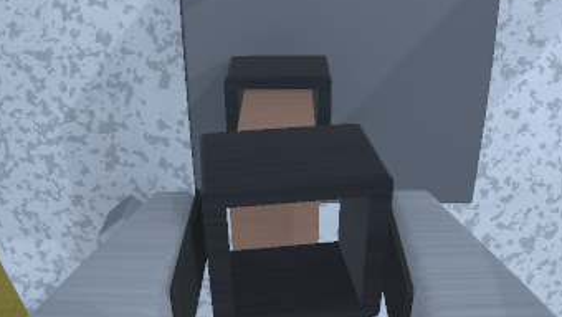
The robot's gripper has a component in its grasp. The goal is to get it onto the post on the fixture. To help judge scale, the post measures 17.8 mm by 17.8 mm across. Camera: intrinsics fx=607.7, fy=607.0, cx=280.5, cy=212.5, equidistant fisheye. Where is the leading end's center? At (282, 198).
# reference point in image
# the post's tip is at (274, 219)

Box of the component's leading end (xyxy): [198, 122, 362, 267]
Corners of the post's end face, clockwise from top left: (227, 181), (320, 180), (318, 255), (232, 255)
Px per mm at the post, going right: 5.0
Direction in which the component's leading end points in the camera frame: [-0.13, -0.53, 0.83]
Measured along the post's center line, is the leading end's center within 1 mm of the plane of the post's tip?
No
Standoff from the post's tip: 0.93 cm
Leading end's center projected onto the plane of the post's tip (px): (283, 173)
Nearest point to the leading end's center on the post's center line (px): (273, 246)
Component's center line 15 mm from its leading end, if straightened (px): (281, 247)
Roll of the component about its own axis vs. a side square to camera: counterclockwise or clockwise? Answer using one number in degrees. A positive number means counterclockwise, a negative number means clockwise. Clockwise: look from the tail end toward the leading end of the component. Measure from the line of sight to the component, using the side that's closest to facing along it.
-12.1
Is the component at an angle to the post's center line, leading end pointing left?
Yes
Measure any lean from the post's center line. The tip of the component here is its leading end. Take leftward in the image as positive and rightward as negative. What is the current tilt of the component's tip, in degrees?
8.5°
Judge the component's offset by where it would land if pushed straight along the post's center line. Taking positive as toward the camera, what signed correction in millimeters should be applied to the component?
-10.6 mm
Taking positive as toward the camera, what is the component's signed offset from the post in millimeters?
+10.6 mm
